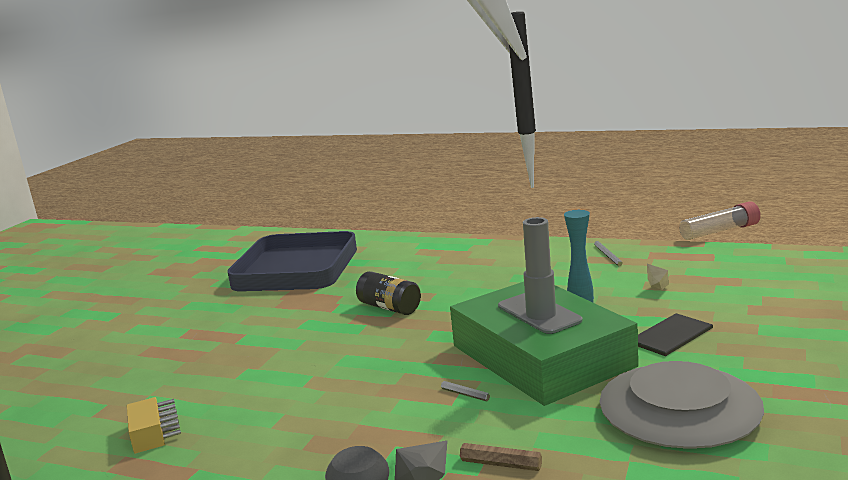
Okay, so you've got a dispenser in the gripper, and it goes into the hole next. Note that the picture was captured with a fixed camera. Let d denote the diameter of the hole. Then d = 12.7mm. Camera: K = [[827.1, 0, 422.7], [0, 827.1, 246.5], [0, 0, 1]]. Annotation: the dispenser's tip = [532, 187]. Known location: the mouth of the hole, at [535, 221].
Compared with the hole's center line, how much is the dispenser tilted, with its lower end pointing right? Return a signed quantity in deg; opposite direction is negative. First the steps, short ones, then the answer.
Lower end at [532, 187]
50 mm back along its center line: [525, 116]
If it were straight, that would be at [527, 116]
The difference has a component of 2.5 px left
At about 1.49 px/mm, that's 2.5 / 1.49 = 1.7 mm
Its tail end leans asin(1.7 / 50) = 2° that way, so its lower end points right
Answer: +2
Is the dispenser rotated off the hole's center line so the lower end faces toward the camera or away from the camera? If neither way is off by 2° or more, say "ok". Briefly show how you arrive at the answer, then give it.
If it were straight, the dispenser would be seen about 74° from end-on
It's seen about 74° from end-on
Its tail end leans 74 - 74 = 0°
Answer: ok
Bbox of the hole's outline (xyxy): [526, 218, 544, 224]
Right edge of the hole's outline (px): [544, 220]
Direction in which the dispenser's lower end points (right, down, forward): [0.14, 0.93, 0.33]
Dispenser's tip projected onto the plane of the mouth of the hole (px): [534, 222]
